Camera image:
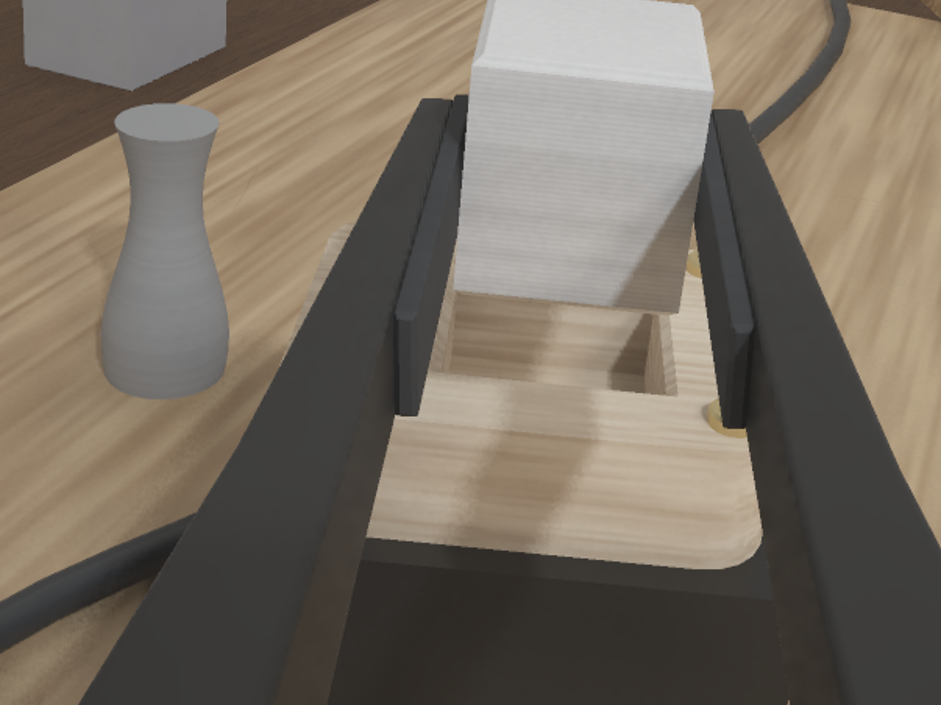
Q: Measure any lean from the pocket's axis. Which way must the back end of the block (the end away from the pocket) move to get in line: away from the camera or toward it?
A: Away from the camera
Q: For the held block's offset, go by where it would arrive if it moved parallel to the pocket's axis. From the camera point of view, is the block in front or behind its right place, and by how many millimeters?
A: In front, 23.4 mm
